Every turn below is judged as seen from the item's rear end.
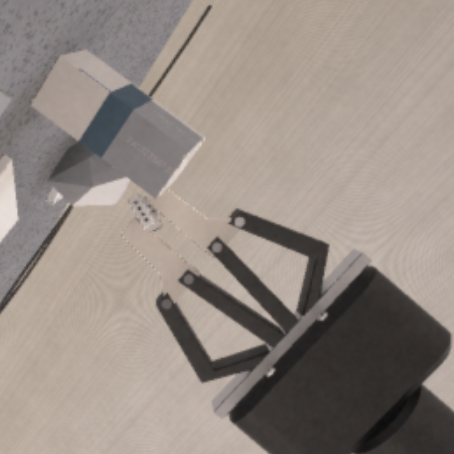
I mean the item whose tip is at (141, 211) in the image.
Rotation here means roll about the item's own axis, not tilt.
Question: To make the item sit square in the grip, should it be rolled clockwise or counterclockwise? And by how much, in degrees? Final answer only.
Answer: 18° clockwise
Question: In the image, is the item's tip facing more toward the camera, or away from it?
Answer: toward
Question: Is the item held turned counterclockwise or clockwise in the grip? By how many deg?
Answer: 18° counterclockwise
